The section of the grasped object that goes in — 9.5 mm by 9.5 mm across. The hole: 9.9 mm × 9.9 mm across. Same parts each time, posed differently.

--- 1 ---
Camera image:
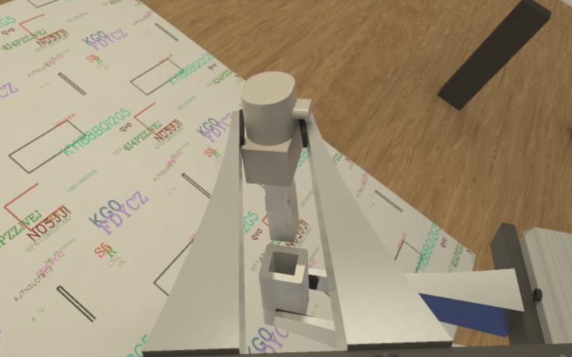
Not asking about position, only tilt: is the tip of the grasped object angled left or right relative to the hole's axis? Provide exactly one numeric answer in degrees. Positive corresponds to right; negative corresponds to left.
2

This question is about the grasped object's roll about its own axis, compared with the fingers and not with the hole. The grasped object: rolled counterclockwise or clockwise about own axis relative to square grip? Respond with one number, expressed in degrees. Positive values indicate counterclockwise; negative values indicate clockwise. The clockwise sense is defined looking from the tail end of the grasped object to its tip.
-16

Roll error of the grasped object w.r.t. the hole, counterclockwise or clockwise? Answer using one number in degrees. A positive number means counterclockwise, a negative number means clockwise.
-1

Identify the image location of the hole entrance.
(283,262)

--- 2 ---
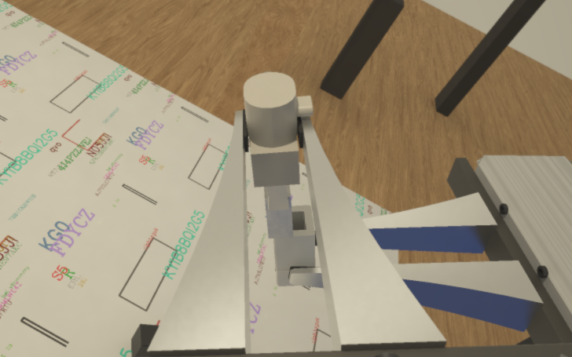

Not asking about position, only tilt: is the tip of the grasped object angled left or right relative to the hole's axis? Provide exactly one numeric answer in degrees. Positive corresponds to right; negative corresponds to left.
0

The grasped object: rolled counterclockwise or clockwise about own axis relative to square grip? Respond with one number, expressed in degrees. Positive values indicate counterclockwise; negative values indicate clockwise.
0

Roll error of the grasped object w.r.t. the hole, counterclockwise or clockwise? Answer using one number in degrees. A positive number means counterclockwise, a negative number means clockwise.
0

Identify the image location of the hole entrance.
(292,220)

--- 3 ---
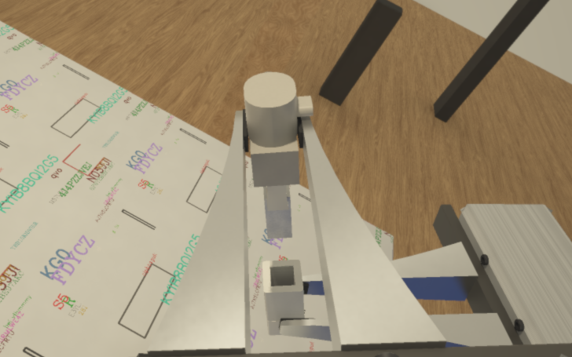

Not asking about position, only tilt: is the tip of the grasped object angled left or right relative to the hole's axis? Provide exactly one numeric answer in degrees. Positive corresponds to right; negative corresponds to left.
0

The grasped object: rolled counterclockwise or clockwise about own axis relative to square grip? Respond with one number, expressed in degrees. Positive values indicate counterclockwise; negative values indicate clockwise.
0

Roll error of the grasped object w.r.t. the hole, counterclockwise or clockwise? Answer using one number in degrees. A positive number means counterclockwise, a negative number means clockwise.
0

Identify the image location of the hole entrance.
(282,275)

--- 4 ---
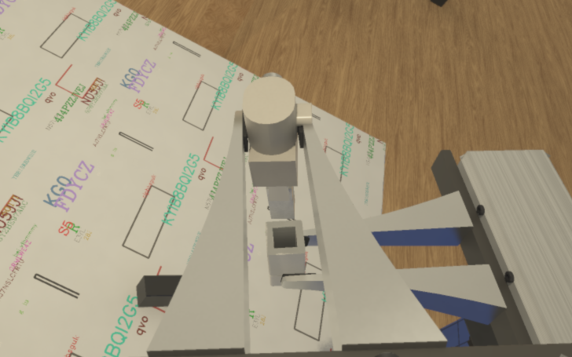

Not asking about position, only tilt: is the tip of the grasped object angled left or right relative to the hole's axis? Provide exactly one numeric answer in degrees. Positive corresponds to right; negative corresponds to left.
3

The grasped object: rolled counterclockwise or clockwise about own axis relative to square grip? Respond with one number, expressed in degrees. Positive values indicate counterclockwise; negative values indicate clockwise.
-5

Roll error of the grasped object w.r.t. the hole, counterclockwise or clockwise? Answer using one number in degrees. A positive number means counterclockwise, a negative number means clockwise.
-5

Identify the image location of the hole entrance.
(284,237)
